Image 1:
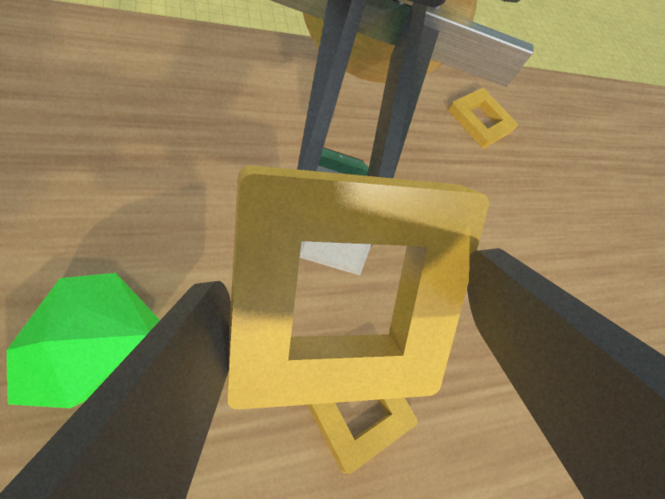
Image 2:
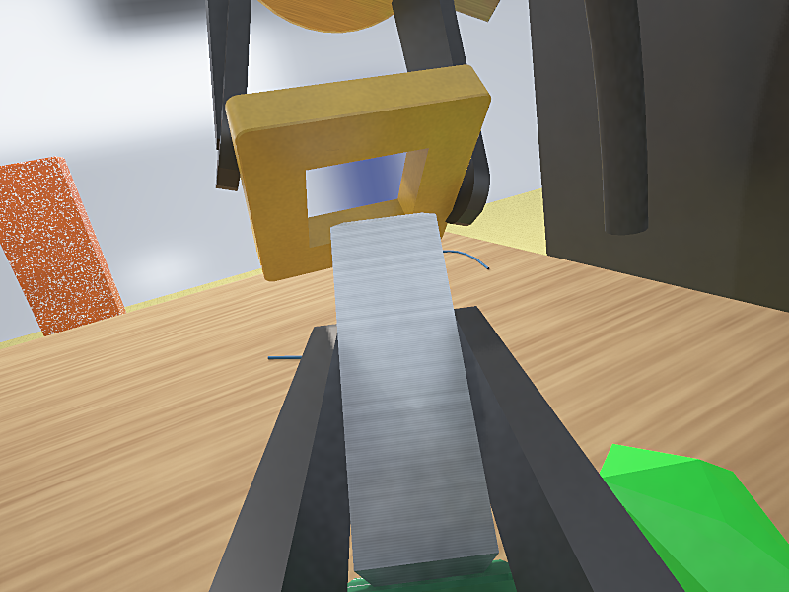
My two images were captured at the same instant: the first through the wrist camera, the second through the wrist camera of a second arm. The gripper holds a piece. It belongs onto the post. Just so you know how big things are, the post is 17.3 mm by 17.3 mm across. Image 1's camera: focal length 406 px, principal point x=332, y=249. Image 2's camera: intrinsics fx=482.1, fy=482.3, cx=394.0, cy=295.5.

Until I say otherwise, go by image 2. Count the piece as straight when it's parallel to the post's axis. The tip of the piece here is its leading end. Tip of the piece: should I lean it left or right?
Left.
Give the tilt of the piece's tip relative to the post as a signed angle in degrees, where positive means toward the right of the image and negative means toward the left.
+13.7°
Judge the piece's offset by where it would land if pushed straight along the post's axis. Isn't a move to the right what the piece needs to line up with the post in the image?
Yes
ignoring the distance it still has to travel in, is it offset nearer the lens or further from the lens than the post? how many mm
further from the lens, 6.3 mm
